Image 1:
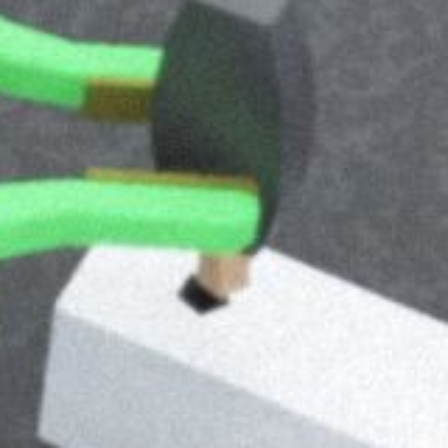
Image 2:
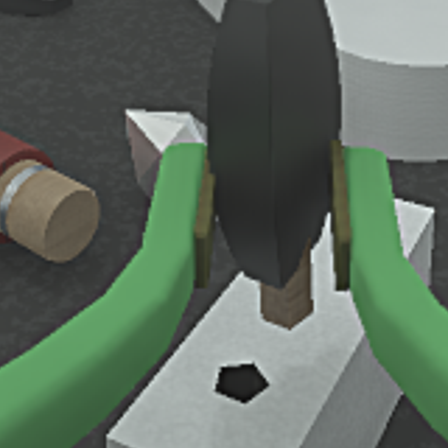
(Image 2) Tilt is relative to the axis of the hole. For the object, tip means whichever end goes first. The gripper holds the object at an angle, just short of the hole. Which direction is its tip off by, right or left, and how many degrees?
Right, 4 degrees
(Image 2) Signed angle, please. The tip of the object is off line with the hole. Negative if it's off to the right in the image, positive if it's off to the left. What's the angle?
-4°
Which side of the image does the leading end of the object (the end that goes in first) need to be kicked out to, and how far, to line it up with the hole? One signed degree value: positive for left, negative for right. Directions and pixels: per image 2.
4°
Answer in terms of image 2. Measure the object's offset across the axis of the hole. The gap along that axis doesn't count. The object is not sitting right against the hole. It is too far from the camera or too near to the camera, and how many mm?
Too far from the camera, by 1.0 mm.
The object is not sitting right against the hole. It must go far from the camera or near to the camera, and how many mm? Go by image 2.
Near to the camera, by 1.0 mm.
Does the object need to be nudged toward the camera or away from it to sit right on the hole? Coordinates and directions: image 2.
Toward it
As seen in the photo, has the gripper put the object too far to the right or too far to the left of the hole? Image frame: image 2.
It has put it too far to the right.
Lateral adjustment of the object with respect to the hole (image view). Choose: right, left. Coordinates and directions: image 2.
Left
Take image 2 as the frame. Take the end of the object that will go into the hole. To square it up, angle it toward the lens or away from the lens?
Toward the lens
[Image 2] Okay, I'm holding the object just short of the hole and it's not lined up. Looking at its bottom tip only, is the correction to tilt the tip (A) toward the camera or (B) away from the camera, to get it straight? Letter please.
A
